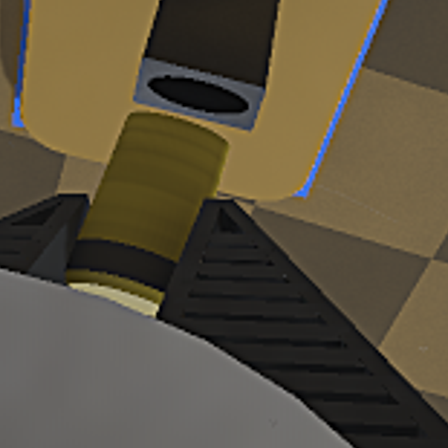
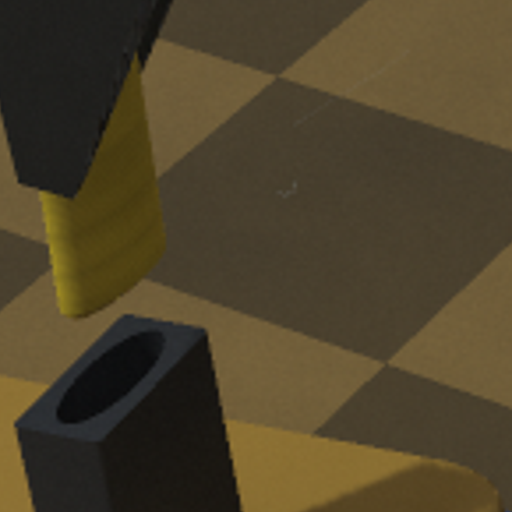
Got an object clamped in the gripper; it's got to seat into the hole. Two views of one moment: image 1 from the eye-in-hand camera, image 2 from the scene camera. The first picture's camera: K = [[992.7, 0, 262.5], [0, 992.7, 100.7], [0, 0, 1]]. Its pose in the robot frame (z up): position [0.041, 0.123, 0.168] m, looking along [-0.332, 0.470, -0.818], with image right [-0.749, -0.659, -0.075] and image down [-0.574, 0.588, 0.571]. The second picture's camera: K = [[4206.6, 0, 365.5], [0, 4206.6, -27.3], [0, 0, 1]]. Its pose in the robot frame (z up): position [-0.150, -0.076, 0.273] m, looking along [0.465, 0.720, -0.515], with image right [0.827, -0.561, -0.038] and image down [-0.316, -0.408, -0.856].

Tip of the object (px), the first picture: (180, 127)
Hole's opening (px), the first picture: (198, 95)
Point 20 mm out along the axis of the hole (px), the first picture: (176, 190)
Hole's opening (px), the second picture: (111, 376)
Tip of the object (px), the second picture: (115, 286)
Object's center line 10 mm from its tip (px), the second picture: (99, 188)
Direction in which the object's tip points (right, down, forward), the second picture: [0.12, 0.91, 0.40]
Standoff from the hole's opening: 9.1 mm
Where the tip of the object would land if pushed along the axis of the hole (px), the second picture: (132, 369)
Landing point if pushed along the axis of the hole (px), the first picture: (190, 86)
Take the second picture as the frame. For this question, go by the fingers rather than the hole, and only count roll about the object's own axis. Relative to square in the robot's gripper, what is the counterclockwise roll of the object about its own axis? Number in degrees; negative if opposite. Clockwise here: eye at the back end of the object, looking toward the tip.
-15.8
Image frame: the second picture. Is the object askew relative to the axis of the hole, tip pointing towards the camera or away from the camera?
Towards
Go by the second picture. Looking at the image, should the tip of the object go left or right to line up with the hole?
Left
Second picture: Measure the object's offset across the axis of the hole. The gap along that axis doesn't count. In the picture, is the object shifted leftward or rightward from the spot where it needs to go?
It's shifted rightward.
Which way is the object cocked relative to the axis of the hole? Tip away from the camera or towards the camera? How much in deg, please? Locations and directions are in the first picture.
0.0°
